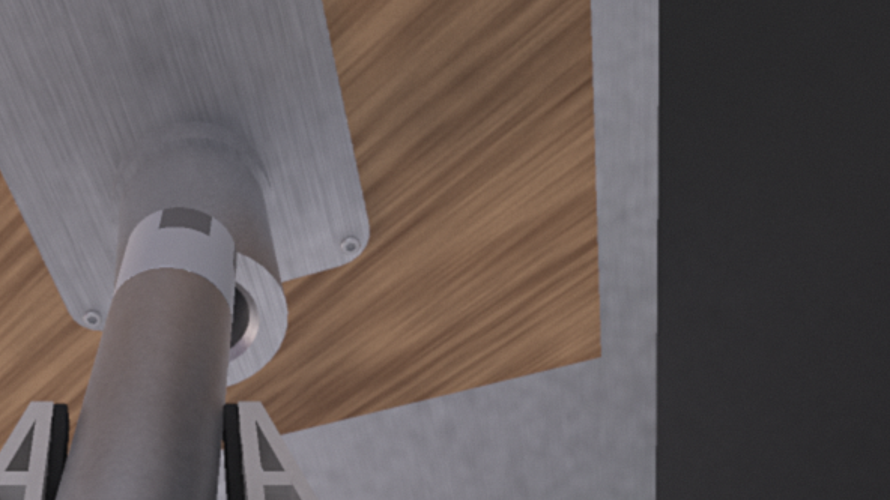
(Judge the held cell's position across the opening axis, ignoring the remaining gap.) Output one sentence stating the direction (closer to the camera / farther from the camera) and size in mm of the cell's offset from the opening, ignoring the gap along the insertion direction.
The cell is 23 mm closer to the camera.

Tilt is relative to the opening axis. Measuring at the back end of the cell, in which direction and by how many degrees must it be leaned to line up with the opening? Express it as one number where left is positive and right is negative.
-7°

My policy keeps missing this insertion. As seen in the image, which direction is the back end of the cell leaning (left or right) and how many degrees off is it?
Left, 7 degrees

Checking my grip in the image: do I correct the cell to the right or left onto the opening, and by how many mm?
Right, 2 mm

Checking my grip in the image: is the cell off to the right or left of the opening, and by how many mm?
Left, 2 mm
